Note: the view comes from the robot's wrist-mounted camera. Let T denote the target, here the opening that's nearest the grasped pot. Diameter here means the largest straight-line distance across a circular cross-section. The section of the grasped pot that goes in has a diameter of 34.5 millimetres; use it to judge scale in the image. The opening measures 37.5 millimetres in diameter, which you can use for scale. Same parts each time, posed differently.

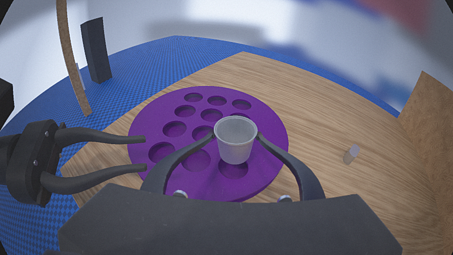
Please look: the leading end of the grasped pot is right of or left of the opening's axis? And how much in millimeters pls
Left, 2 mm
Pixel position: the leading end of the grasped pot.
(234, 152)
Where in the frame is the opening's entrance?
(233, 166)
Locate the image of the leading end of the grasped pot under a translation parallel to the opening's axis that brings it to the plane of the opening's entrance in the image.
(232, 162)
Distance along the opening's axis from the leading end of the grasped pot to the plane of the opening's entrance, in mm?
20 mm

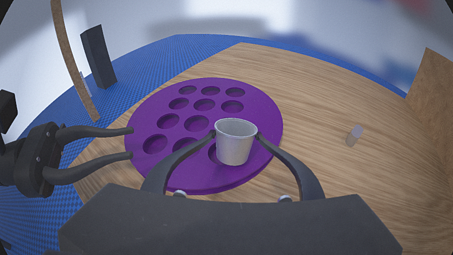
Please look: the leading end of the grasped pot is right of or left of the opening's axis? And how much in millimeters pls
Right, 10 mm
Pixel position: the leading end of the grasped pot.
(232, 155)
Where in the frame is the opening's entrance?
(223, 152)
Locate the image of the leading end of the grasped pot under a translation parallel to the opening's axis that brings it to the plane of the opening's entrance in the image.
(231, 160)
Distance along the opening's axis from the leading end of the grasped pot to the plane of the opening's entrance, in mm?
9 mm

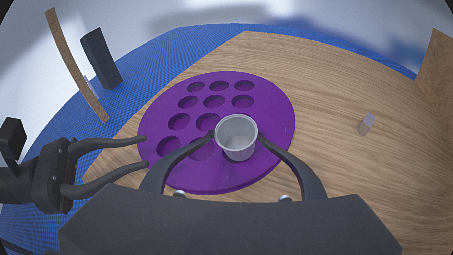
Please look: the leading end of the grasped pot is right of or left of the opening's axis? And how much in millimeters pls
Right, 3 mm
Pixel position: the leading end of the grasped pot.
(239, 147)
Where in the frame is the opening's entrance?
(237, 150)
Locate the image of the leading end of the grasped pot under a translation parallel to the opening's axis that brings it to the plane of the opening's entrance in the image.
(239, 150)
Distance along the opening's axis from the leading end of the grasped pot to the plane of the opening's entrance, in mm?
5 mm

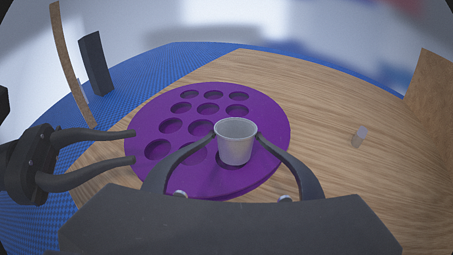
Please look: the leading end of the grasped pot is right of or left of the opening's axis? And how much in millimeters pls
Right, 4 mm
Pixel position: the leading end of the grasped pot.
(234, 154)
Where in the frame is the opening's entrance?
(231, 156)
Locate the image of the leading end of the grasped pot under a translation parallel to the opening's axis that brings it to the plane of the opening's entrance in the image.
(234, 156)
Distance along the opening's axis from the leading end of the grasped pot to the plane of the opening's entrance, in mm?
4 mm

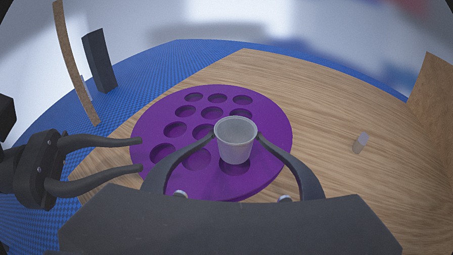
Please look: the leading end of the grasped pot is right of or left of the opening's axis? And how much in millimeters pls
0 mm
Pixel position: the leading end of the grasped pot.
(234, 152)
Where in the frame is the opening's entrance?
(234, 162)
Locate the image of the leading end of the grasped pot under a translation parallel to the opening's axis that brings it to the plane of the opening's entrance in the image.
(234, 158)
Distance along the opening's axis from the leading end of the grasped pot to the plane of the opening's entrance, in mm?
12 mm

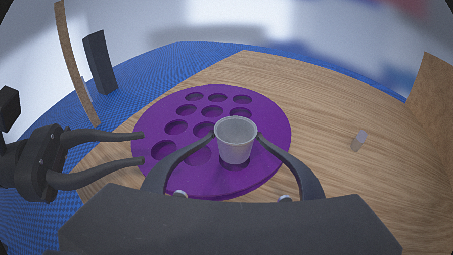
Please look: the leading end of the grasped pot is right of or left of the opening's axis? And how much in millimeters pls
0 mm
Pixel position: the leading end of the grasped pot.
(234, 152)
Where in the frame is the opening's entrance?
(234, 158)
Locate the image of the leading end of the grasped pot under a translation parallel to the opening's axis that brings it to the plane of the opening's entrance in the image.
(234, 158)
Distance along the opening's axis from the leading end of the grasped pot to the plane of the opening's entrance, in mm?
11 mm

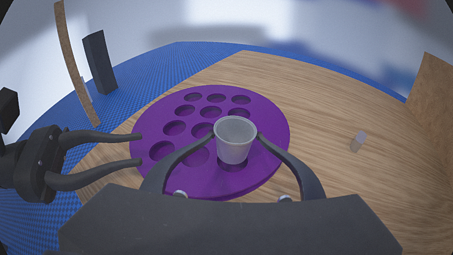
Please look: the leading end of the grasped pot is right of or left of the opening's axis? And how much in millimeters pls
0 mm
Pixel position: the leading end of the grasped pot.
(232, 152)
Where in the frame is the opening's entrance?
(232, 159)
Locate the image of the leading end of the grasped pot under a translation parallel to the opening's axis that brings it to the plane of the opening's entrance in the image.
(232, 158)
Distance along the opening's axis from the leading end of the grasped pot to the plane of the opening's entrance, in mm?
12 mm

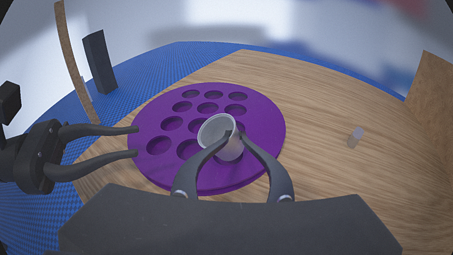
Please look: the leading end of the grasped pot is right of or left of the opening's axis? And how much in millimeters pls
Right, 3 mm
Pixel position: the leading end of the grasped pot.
(230, 147)
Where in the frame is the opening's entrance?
(227, 153)
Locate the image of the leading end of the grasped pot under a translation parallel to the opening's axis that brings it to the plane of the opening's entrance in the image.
(230, 153)
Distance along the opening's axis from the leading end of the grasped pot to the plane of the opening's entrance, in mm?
10 mm
